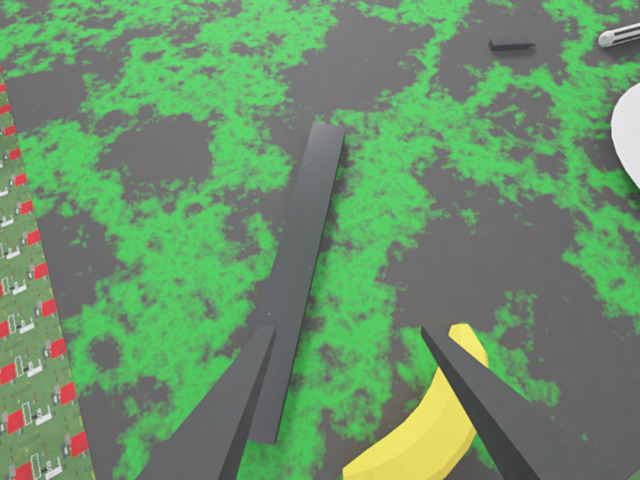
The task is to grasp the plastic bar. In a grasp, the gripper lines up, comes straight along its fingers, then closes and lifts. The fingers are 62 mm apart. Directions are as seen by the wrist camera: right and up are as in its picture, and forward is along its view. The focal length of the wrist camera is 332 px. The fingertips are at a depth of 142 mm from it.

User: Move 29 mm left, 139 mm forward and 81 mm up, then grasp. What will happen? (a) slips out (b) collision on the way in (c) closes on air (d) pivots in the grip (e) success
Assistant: e

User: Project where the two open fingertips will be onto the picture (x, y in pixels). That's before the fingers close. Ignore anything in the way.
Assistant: (263, 190) and (336, 189)

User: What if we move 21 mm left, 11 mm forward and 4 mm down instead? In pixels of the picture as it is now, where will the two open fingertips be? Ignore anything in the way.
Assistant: (234, 333) and (367, 332)

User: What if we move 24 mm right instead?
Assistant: (331, 329) and (475, 329)

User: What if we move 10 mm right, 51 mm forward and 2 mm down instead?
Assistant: (304, 310) and (410, 310)

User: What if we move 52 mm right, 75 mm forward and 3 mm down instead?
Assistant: (370, 304) and (465, 303)
